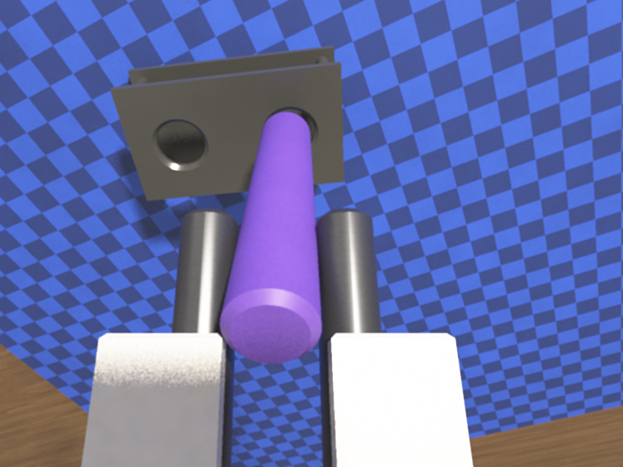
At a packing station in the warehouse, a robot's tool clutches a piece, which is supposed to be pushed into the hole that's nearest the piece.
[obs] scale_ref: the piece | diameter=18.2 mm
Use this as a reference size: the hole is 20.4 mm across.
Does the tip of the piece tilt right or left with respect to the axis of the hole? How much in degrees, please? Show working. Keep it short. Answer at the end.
Tip at (285,134)
50 mm back along its center line: (281,196)
If it were straight, that would be at (288,207)
The difference has a component of 7.3 px left
At about 3.58 px/mm, that's 7.3 / 3.58 = 2.0 mm
Its back end leans asin(2.0 / 50) = 2° that way, so its tip points right
So: right, 2°
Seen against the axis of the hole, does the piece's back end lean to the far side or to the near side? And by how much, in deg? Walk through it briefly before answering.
Tip at (285,134)
50 mm back along its center line: (281,196)
If it were straight, that would be at (288,207)
The difference has a component of 11.0 px to the near side
At about 3.02 px/mm, that's 11.0 / 3.02 = 3.6 mm
Its back end leans asin(3.6 / 50) = 4° that way, so its tip points to the far side
So: near side, 4°
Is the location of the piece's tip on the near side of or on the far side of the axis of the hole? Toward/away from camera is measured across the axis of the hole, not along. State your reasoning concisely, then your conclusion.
Tip at (285,134), hole at (289,134)
Gap along the axis ≈ 15.9 mm
Pushed straight in, it lands at (285,118)
Its miss has a component of 16.4 px to the near side
Scale that way ≈ 2.31 px/mm
Offset = 16.4 / 2.31 = 7.1 mm
So: near side
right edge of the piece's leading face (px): (305,133)
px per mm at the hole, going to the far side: 2.3
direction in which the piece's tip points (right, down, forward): [0.05, -0.52, 0.85]
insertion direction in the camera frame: [0.00, -0.58, 0.81]
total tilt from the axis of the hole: 5°
